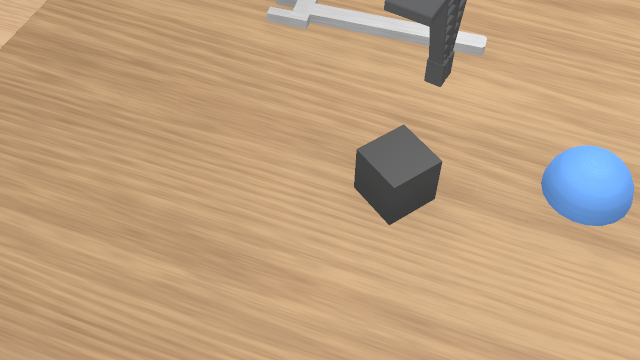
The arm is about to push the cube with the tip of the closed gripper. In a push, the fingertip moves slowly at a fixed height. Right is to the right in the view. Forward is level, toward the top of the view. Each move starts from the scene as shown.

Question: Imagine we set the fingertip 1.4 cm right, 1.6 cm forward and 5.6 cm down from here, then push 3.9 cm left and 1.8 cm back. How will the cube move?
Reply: It slides, and turns counterclockwise by about 35° (seen from above).

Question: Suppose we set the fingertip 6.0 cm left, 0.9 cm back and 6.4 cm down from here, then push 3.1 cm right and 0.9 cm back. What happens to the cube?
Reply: It slides, and turns counterclockwise by about 5° (seen from above).

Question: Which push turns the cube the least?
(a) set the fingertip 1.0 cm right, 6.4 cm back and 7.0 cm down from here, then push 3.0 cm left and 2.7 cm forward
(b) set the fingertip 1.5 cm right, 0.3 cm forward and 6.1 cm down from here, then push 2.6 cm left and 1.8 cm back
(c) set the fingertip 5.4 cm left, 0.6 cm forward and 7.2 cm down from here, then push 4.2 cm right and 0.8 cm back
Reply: (b)

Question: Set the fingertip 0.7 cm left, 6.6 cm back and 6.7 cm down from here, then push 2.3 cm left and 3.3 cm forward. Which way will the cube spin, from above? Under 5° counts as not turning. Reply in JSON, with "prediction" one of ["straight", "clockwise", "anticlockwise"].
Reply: {"prediction": "clockwise"}

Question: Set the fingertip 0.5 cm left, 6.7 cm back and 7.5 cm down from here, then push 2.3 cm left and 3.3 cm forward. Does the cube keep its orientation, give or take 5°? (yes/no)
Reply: no

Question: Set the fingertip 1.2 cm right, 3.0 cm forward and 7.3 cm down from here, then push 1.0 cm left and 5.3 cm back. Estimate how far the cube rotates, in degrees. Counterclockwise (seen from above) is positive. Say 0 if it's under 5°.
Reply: -29

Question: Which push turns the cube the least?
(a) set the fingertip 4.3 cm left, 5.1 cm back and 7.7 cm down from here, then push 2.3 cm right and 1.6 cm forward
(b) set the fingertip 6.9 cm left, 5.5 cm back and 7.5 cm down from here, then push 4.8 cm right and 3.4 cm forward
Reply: (b)
